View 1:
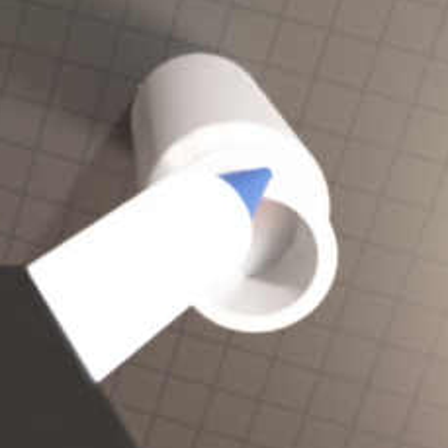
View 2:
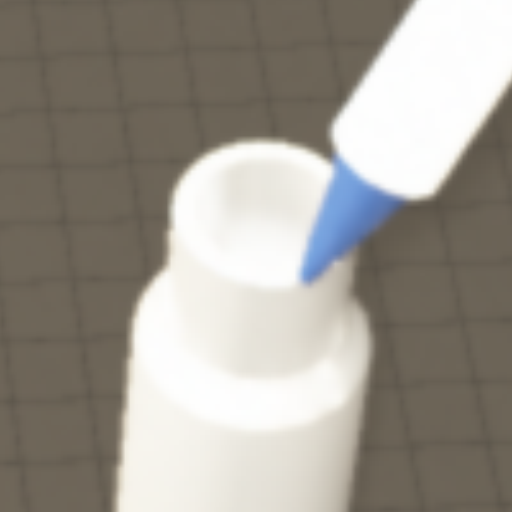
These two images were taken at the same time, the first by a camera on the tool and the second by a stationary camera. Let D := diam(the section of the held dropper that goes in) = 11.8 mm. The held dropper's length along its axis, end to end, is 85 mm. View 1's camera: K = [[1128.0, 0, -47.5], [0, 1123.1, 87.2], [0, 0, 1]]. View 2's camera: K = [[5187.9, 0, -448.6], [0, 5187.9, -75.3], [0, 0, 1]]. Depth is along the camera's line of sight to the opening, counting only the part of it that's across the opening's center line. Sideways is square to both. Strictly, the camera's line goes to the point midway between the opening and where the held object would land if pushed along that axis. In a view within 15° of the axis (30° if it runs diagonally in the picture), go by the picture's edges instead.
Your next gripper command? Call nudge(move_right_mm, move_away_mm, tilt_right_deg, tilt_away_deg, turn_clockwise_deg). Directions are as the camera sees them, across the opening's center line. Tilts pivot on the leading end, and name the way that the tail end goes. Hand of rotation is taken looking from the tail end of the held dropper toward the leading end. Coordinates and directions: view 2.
nudge(-5.6, 12.7, -24, -24, 0)
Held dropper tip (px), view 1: [266, 173]
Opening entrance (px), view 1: [253, 257]
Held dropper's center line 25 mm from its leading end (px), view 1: [183, 233]
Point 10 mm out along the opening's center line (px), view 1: [262, 279]
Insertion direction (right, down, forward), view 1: [0.13, -0.17, 0.98]
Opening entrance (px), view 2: [268, 211]
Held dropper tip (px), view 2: [302, 279]
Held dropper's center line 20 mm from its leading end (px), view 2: [383, 161]
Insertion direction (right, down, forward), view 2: [0.02, 0.69, 0.72]
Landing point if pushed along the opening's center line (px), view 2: [301, 289]
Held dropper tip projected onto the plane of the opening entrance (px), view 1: [264, 169]
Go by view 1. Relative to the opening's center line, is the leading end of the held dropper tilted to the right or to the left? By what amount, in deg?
33° right
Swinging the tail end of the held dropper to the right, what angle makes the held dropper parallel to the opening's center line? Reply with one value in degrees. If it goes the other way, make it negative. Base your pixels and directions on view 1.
33
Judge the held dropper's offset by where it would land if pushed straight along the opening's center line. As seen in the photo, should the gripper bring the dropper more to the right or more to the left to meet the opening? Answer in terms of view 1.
It should bring it more to the left.
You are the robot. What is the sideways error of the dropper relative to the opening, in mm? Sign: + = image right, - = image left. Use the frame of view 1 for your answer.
+7.0 mm
